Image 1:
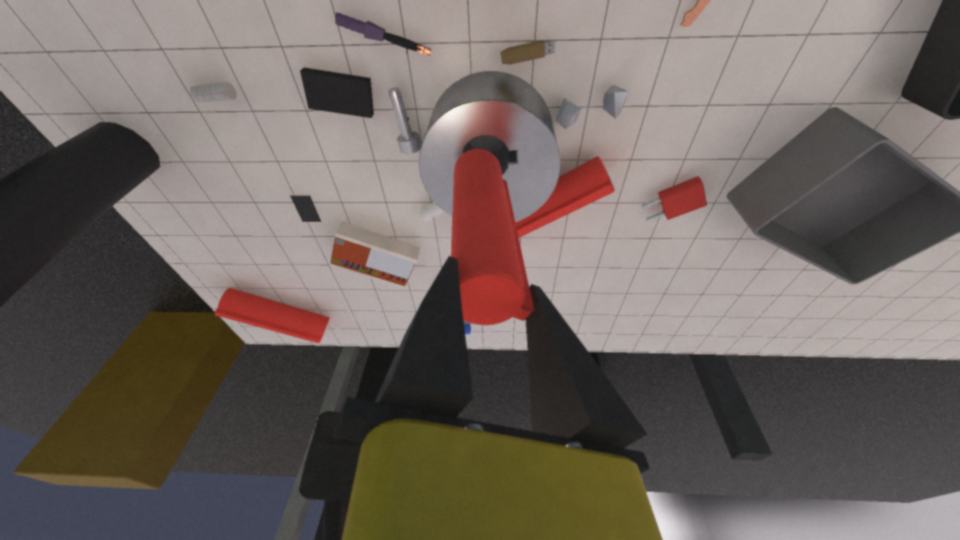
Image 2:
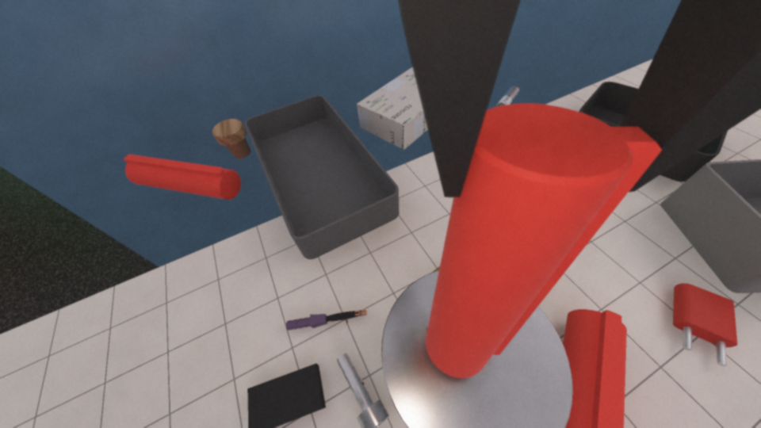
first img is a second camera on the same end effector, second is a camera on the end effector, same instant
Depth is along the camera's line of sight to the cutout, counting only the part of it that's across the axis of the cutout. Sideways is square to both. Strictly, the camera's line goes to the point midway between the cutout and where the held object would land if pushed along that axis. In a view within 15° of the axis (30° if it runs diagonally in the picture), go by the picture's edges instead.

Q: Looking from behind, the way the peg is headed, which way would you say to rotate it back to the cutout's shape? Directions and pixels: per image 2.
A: Counterclockwise.

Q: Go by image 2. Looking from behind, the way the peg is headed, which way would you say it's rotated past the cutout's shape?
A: Clockwise.

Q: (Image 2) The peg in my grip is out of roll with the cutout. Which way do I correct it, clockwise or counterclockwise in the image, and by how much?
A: Counterclockwise, by 35.0°.

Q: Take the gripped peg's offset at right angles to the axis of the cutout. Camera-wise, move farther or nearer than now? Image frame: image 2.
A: Farther

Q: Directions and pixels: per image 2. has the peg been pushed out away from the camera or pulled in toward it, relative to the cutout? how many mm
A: pulled in toward the camera, 8 mm

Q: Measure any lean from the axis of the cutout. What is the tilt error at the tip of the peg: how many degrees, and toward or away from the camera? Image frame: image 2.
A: 6.8° toward the camera

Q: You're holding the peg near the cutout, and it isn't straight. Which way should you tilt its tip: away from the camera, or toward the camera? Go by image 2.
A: away

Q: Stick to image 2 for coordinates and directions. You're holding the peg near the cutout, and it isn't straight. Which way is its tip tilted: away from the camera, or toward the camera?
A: toward
